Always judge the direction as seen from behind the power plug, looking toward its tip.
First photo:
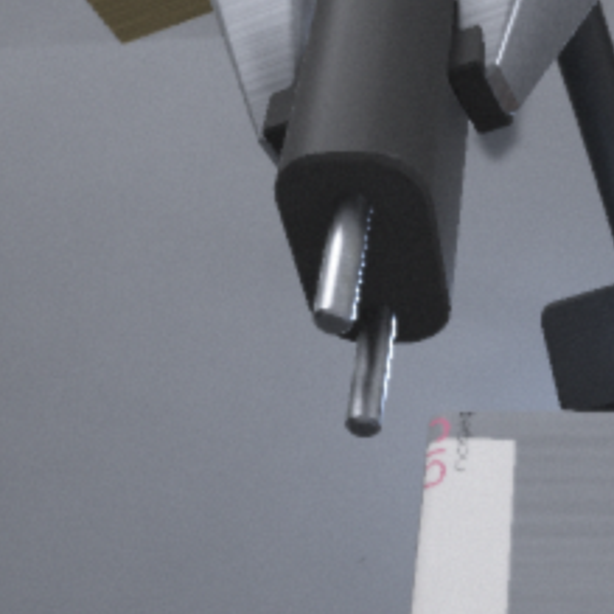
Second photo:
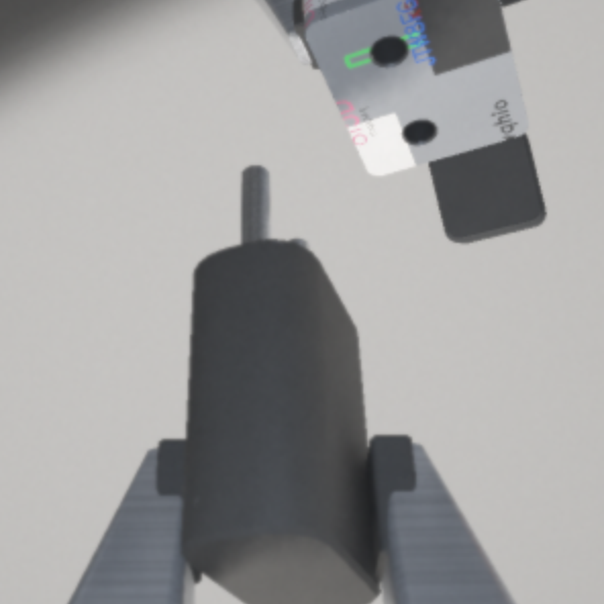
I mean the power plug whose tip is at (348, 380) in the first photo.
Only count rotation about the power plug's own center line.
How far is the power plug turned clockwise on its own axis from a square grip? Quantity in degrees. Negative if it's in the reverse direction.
-19.2

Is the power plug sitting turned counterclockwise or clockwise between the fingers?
counterclockwise

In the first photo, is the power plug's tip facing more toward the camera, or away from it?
toward
